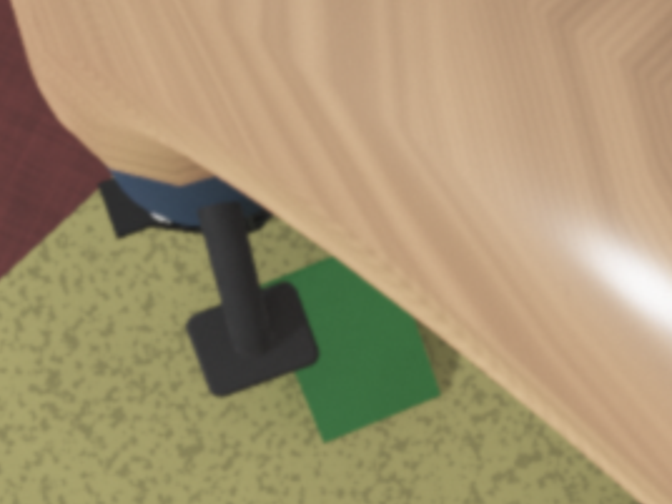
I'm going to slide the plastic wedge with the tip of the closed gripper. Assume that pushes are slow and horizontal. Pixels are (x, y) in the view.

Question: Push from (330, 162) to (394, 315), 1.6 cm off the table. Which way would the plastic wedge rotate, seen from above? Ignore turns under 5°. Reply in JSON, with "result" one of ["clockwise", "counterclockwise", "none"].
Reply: {"result": "clockwise"}
